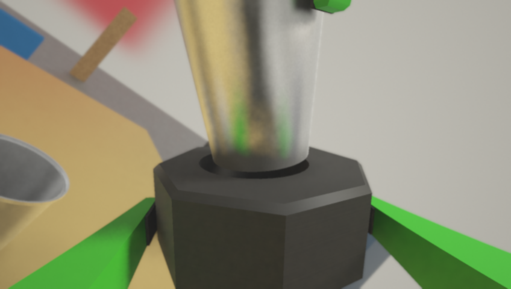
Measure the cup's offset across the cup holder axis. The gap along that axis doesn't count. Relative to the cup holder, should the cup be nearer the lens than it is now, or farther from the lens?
Farther
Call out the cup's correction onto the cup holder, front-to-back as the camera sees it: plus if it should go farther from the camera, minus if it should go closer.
+4 mm
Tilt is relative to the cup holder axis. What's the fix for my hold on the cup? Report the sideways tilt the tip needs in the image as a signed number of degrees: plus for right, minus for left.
-5°
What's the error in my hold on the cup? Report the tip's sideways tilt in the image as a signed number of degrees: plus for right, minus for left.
5°
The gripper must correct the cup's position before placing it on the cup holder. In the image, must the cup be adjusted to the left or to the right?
To the left
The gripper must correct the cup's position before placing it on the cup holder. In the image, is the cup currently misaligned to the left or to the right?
To the right
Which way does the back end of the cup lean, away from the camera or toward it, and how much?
Toward the camera, 5 degrees.
